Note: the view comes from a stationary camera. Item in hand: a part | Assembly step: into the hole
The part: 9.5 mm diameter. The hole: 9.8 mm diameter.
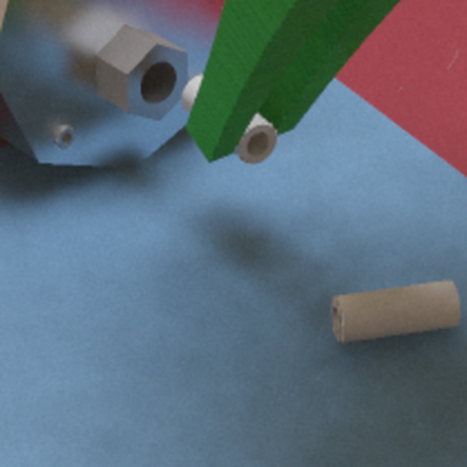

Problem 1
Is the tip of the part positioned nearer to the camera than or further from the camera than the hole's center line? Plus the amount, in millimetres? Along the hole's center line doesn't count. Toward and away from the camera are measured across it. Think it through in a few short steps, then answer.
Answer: Tip at (200, 94), hole at (158, 82)
Gap along the axis ≈ 10.4 mm
Pushed straight in, it lands at (171, 77)
Its miss has a component of 9.1 px further from the camera
Scale that way ≈ 3.33 px/mm
Offset = 9.1 / 3.33 = 2.7 mm
Final answer: 2.7 mm further

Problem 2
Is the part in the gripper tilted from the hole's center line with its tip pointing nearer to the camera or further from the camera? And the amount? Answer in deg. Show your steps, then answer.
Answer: Tip at (200, 94)
20 mm back along its center line: (247, 135)
If it were straight, that would be at (258, 128)
The difference has a component of 5.8 px nearer to the camera
At about 3.3 px/mm, that's 5.8 / 3.3 = 1.8 mm
Its rear end leans asin(1.8 / 20) = 5° that way, so its tip points further from the camera
Final answer: 5° further

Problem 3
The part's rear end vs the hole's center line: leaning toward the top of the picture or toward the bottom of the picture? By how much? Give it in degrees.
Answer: 6° down

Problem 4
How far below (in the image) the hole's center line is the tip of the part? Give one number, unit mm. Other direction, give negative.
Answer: -2.4

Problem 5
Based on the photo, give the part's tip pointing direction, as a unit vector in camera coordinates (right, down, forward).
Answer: [-0.48, -0.54, 0.69]
